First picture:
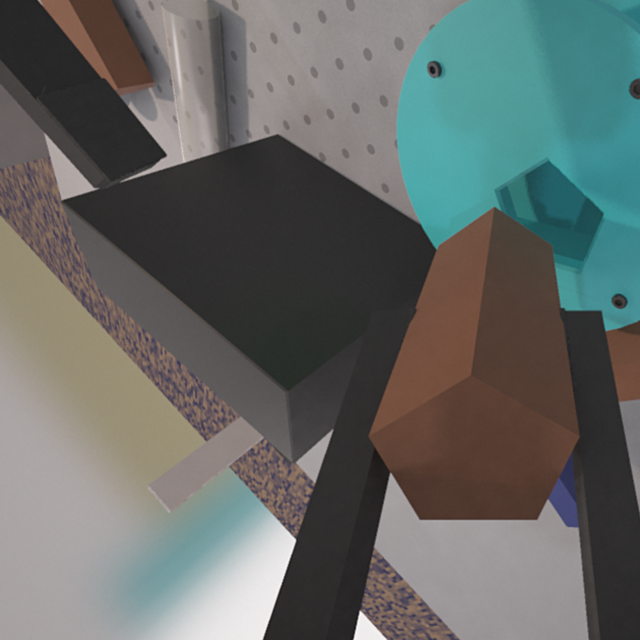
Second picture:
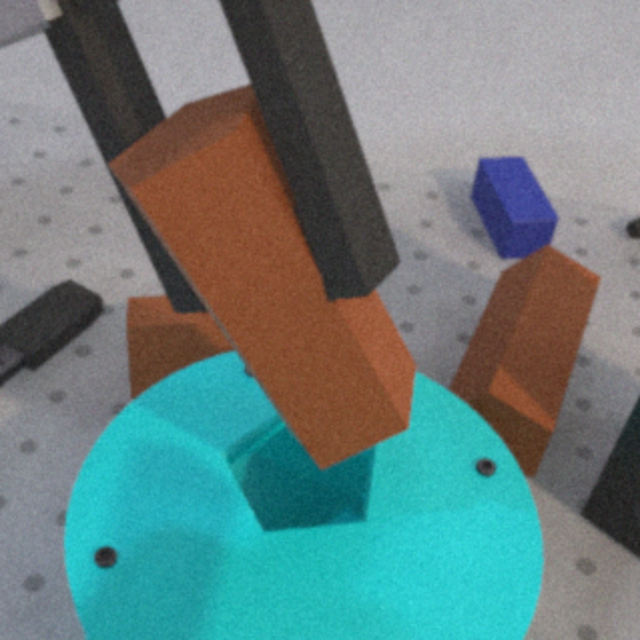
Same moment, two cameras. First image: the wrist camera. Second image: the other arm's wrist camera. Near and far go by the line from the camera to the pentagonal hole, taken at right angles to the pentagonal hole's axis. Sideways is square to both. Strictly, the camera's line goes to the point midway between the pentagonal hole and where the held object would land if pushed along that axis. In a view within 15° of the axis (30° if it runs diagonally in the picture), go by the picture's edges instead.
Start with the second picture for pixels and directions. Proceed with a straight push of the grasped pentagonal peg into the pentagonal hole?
Not yet. Swing the grasped pentagonal peg's tail end 31° right and 6° toward the camera, pivoting on its tip. Move the grasped pentagonal peg 9.5 mm left and 4.4 mm toward the camera. Then slide it straight in.

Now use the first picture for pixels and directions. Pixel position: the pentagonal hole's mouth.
(547, 219)

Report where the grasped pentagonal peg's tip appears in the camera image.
(495, 261)

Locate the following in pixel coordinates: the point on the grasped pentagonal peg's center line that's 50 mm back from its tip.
(483, 381)

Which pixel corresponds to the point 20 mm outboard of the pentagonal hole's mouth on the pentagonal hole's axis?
(510, 250)

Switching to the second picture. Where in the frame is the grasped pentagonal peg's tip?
(354, 410)

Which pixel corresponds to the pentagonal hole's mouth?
(302, 468)

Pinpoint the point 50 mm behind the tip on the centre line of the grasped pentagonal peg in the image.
(236, 218)

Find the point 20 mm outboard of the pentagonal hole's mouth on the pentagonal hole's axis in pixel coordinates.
(308, 409)

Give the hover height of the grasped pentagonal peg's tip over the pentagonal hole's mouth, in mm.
16.4 mm

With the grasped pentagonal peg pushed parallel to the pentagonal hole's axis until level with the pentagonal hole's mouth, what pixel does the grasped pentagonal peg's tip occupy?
(347, 457)

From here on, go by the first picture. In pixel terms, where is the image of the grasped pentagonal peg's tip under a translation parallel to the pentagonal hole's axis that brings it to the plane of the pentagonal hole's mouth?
(525, 236)

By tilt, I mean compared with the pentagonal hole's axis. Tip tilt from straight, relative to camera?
26° away from the camera.

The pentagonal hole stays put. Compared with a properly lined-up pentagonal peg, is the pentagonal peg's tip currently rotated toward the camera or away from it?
The tip is rotated 26° away from the camera.
